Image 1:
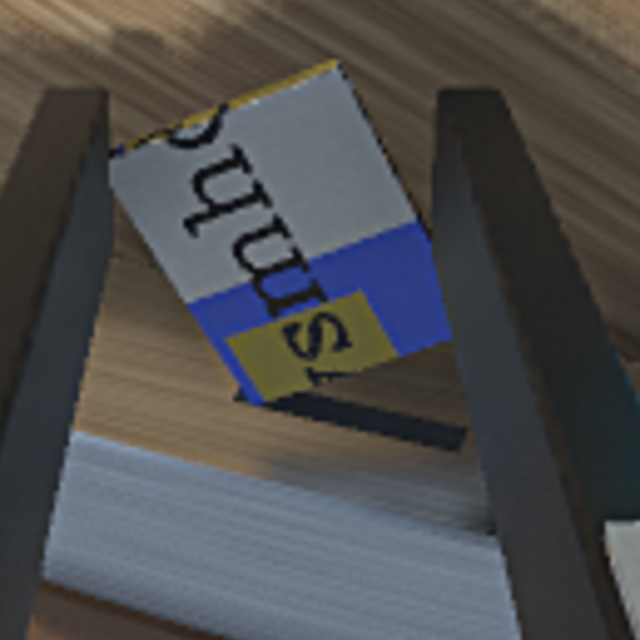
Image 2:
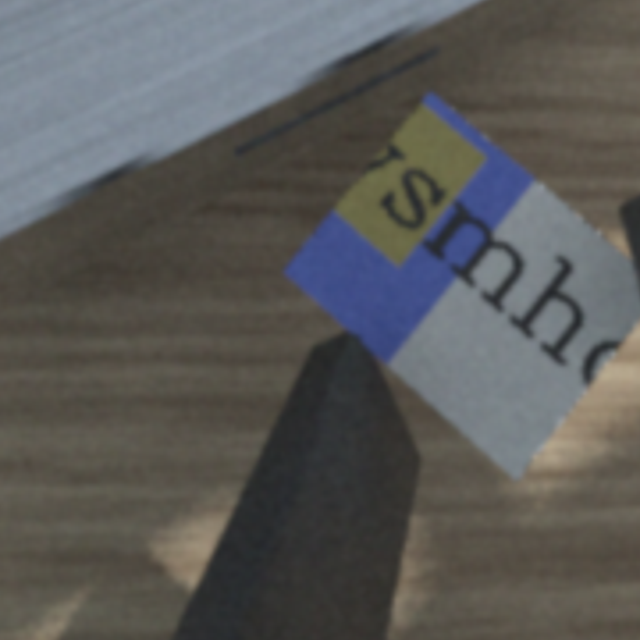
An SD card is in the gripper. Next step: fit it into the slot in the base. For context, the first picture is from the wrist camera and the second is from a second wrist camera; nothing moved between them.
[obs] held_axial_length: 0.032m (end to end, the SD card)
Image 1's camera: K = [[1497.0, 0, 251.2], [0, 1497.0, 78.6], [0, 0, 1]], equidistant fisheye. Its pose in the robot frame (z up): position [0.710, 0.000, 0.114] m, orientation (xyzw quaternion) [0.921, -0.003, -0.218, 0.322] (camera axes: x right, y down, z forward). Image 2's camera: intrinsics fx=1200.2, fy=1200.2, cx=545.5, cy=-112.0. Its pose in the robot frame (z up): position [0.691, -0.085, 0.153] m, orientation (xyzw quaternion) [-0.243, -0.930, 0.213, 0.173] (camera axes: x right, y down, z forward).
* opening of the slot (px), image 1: x=348, y=414
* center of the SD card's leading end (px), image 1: x=362, y=363
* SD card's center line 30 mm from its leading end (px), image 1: x=225, y=129
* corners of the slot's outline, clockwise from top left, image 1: x=244, y=377, x=469, y=428, x=458, y=453, x=231, y=401
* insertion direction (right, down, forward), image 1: [0.15, 0.79, 0.59]
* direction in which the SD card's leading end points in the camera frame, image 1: [0.44, 0.79, 0.42]
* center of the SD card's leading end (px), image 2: x=359, y=179
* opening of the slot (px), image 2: x=341, y=99
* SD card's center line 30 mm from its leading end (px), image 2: x=576, y=369
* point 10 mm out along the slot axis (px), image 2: x=384, y=177
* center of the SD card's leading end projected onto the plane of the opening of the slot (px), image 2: x=320, y=109
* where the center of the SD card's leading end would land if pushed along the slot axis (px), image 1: x=370, y=420
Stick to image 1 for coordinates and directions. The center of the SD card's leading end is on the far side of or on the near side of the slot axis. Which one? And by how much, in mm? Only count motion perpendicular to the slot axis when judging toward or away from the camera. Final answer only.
near side, 1.2 mm
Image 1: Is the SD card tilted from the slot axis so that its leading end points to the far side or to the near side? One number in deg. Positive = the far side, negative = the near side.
-9
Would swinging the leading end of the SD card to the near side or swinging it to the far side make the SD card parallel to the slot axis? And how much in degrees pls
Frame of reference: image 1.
far side, 9°
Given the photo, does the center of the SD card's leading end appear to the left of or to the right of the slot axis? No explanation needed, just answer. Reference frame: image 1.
right
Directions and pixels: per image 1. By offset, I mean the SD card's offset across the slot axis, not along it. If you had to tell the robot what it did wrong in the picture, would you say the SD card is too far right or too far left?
I'd say it's too far right.
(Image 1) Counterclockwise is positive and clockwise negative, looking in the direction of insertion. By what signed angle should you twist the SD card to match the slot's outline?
-23°
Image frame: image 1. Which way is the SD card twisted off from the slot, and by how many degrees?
Counterclockwise, 23°
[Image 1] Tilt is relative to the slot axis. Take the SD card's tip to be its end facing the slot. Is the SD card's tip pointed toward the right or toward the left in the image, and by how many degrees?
Toward the right, 17°
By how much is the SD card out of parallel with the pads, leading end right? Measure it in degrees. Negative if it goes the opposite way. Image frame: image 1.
26
